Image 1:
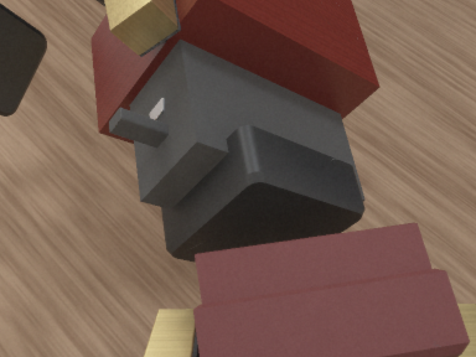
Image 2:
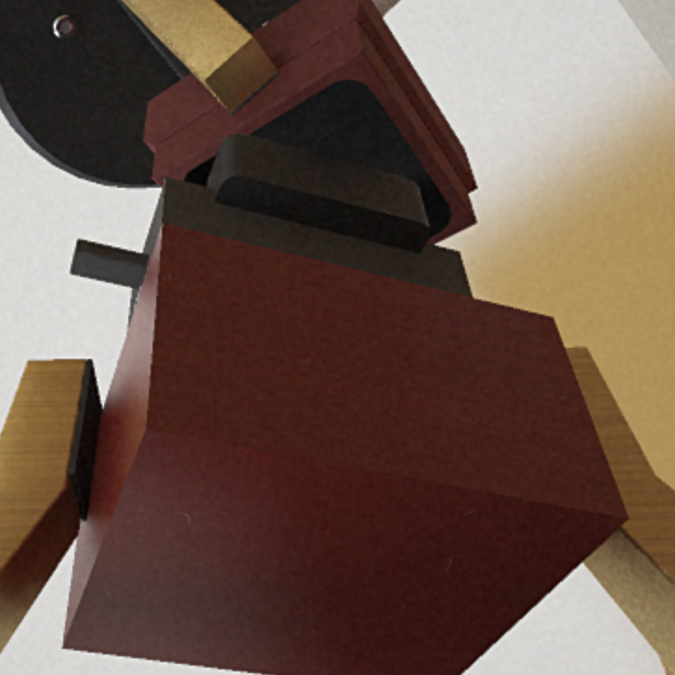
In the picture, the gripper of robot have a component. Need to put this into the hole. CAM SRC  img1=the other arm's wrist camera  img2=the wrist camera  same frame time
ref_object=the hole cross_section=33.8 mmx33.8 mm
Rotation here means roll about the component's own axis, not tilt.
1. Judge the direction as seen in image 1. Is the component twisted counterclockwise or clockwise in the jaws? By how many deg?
19° counterclockwise
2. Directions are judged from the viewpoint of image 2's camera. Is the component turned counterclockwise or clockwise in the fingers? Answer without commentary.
clockwise
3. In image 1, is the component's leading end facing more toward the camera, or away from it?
toward
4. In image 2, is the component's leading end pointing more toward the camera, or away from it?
away
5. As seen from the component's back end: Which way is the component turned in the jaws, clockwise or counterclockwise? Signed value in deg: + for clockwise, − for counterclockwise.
19
